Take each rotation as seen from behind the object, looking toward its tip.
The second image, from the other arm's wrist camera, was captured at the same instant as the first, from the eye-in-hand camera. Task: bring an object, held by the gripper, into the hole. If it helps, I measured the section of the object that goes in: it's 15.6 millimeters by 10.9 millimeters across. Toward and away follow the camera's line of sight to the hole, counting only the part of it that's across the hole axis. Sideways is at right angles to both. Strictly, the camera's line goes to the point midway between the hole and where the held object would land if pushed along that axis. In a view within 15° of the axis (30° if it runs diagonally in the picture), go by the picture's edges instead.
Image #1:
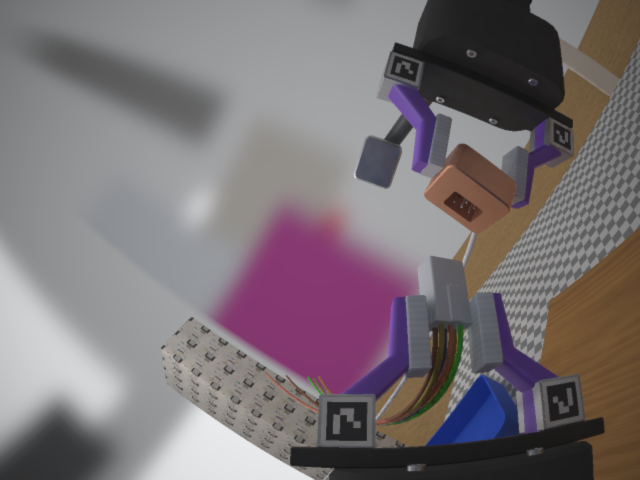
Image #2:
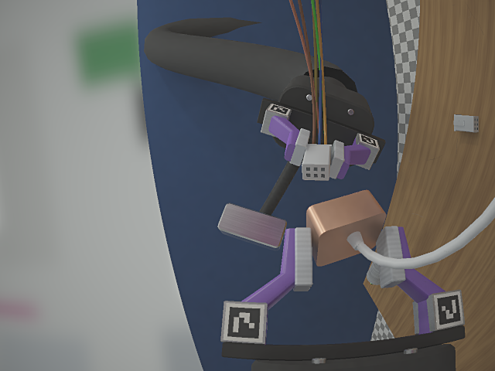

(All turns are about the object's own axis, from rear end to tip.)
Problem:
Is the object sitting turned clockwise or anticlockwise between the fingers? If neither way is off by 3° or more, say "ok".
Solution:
clockwise
